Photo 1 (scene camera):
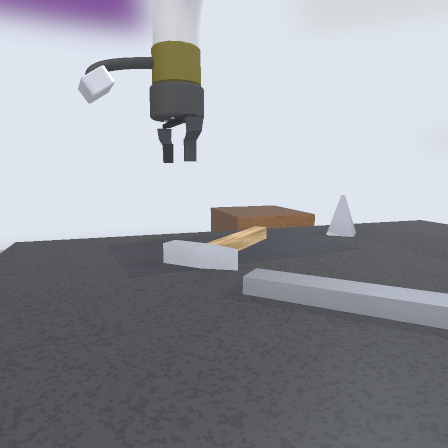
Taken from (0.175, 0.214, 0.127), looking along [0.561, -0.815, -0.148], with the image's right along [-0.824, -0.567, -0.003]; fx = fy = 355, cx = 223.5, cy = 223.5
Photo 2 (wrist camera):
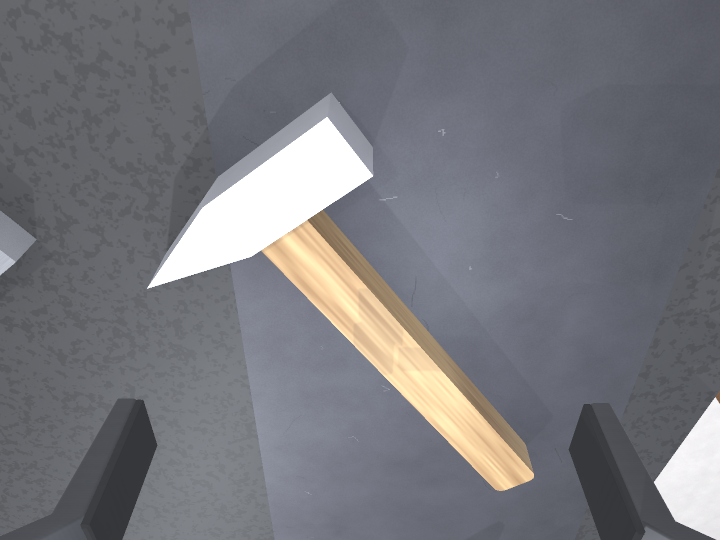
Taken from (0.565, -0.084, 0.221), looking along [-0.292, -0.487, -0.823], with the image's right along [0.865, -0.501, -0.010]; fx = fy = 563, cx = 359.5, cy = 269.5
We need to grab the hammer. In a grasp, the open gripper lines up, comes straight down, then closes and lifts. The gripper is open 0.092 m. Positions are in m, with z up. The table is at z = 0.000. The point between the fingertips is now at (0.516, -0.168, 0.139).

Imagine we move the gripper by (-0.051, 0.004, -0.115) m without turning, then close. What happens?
It's held firmly, and lifts cleanly.

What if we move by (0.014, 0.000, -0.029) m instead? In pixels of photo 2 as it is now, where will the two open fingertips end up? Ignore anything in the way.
(228, 312) and (592, 316)

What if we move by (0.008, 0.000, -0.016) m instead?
(198, 357) and (587, 360)

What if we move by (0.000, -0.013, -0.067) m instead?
(243, 285) and (526, 287)

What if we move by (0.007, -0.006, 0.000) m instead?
(195, 426) and (617, 430)
